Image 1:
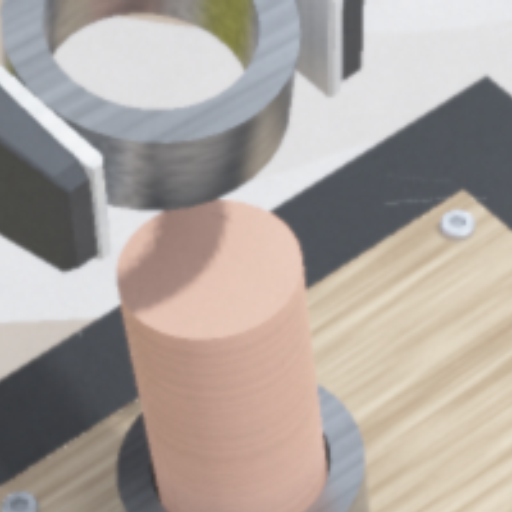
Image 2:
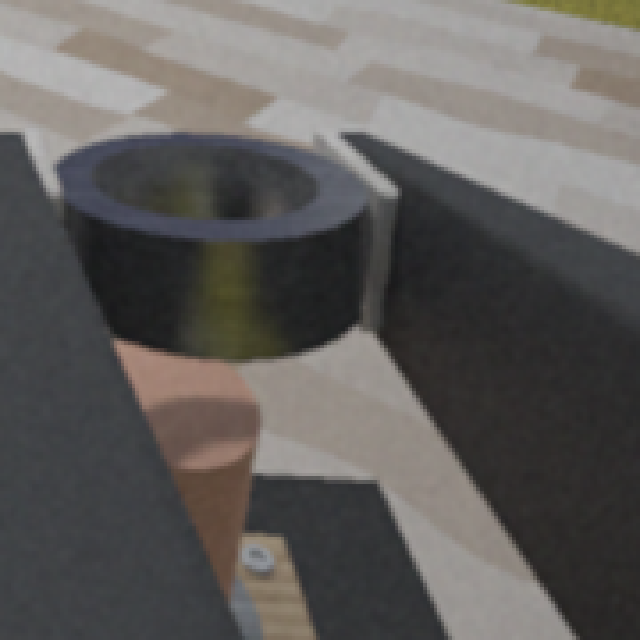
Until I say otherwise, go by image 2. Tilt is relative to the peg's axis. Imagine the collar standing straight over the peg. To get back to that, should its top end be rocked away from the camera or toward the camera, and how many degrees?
Toward the camera, 10 degrees.

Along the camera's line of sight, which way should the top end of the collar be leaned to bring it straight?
Toward the camera

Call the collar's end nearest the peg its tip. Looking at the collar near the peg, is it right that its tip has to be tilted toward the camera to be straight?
No

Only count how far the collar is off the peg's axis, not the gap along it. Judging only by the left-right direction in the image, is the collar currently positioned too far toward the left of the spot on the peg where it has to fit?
No

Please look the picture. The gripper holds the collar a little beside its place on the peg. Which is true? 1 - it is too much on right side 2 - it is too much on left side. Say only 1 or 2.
1

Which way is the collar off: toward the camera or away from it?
Toward the camera, 7 mm.

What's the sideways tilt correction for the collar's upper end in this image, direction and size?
Right, 6°
